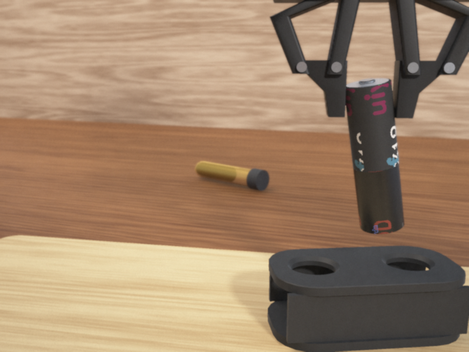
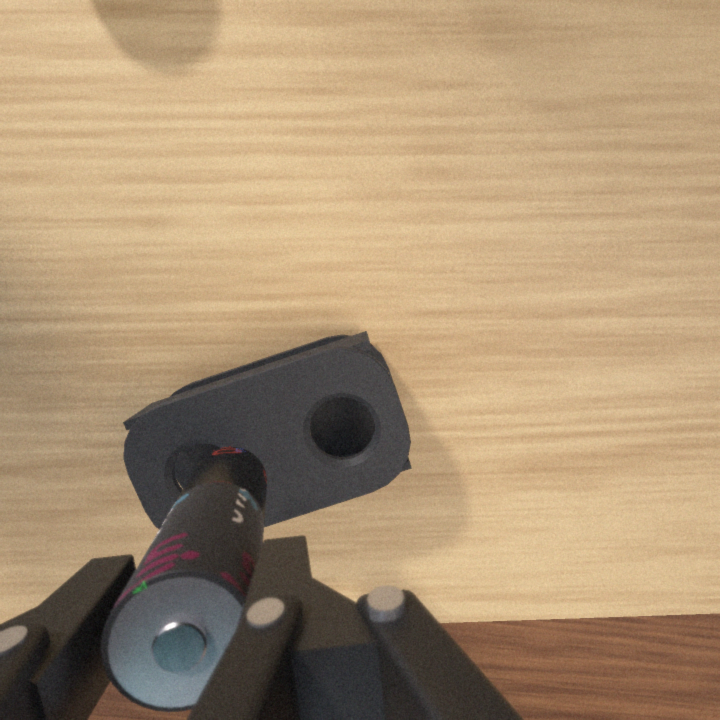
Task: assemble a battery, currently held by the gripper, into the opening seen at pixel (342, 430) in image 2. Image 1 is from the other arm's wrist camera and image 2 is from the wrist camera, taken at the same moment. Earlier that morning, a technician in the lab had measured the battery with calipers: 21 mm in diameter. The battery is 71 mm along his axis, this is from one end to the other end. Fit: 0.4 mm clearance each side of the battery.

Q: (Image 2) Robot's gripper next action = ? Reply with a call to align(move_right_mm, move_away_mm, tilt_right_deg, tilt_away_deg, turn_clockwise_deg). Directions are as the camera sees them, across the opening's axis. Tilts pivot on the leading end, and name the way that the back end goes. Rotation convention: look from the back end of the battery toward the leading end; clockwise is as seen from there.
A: align(27.5, -18.1, -6, 10, 0)
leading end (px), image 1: [382, 225]
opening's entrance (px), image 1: [313, 264]
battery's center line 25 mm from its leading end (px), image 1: [376, 177]
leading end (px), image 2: [229, 482]
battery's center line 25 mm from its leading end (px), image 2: [219, 516]
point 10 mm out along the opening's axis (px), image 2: [341, 442]
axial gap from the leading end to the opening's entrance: 19.9 mm
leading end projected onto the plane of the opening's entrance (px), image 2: [245, 455]
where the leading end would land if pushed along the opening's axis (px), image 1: [379, 264]
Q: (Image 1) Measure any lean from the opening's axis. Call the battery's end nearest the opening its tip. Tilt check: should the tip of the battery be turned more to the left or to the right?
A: left
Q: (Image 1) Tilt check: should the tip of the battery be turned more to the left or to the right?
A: left
